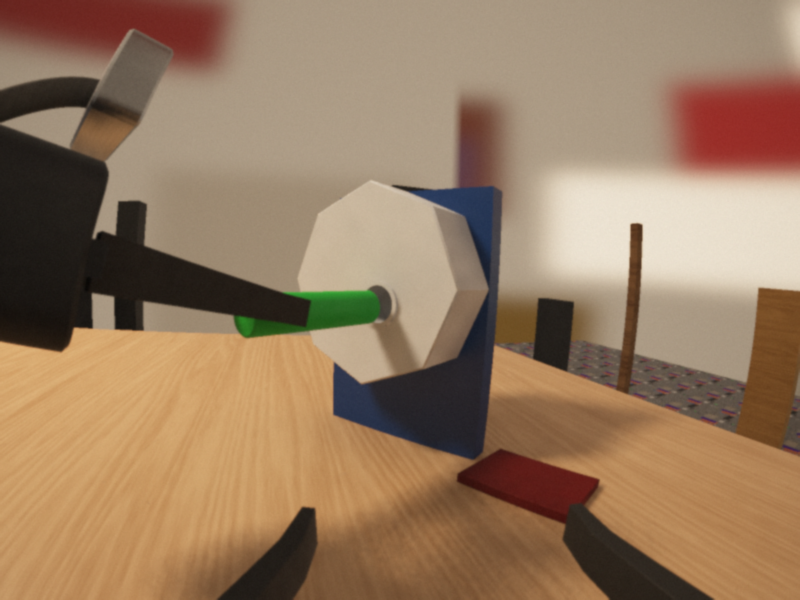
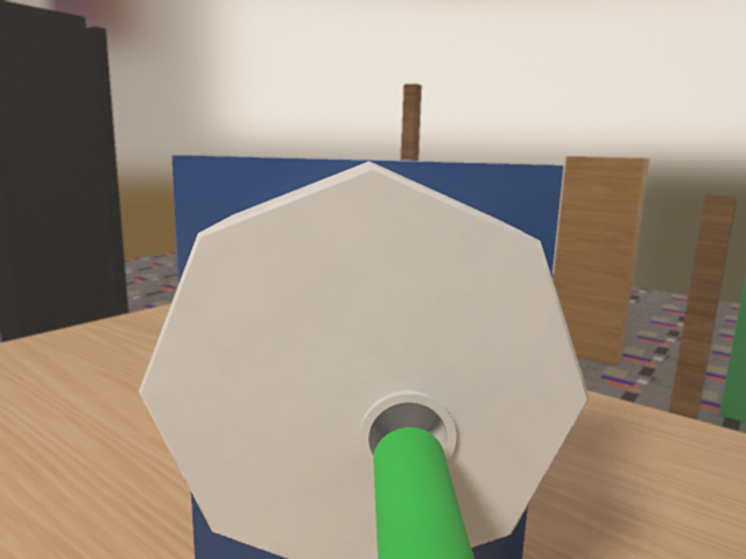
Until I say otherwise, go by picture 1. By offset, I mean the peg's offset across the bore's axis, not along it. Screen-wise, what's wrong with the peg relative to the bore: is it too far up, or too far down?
It's too far down on the screen.
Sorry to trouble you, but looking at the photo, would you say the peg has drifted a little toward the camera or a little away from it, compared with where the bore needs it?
away
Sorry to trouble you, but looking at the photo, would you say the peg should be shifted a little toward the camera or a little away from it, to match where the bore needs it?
toward
